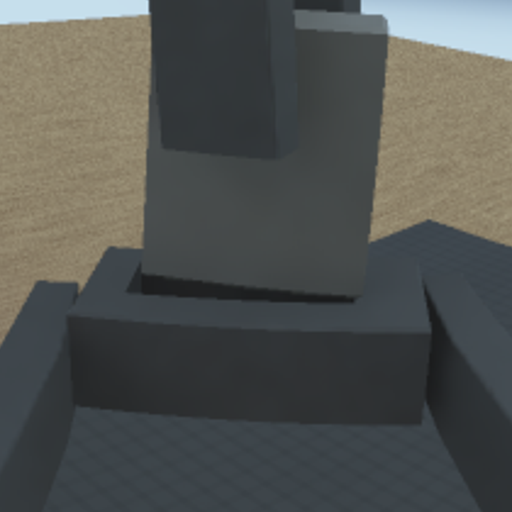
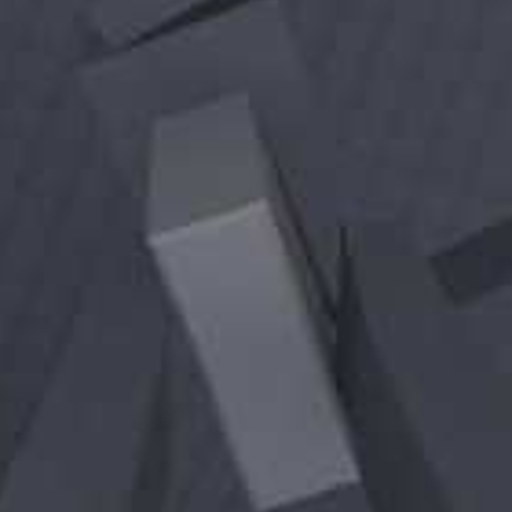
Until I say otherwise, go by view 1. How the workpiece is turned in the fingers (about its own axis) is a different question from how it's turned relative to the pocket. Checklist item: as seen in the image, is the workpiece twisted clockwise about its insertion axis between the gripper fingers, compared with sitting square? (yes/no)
No
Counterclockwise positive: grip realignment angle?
-19°
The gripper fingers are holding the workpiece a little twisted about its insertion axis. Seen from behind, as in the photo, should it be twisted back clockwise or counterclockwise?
Clockwise
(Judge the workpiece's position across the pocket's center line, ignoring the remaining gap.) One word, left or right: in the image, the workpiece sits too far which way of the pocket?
right
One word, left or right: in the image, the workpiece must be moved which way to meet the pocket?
left
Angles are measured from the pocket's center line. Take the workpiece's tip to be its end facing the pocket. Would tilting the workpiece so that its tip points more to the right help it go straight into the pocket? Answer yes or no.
yes
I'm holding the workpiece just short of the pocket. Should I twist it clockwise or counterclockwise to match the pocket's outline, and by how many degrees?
Counterclockwise, 3 degrees.
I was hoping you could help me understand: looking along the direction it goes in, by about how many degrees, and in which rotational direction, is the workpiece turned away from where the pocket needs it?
3° clockwise
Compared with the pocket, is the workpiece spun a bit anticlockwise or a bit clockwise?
clockwise
